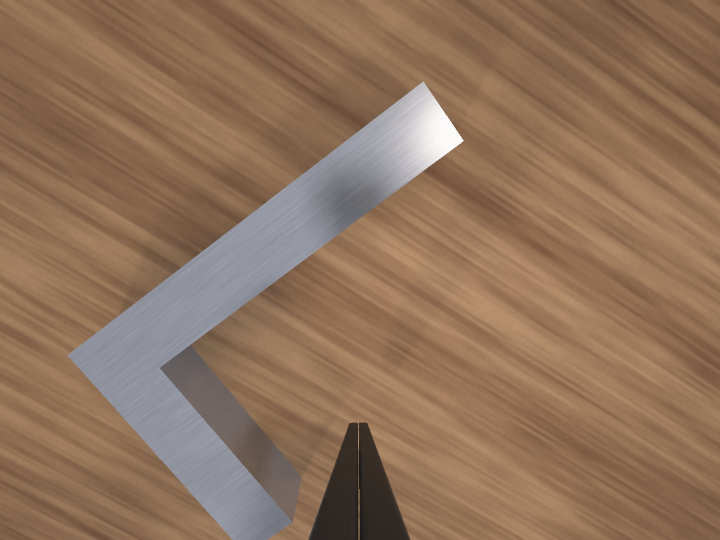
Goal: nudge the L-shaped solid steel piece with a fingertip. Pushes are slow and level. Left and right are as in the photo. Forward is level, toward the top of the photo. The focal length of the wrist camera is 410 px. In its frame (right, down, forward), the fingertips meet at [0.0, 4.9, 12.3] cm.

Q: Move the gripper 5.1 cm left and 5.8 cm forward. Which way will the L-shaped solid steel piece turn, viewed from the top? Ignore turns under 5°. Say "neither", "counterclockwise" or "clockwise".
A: neither
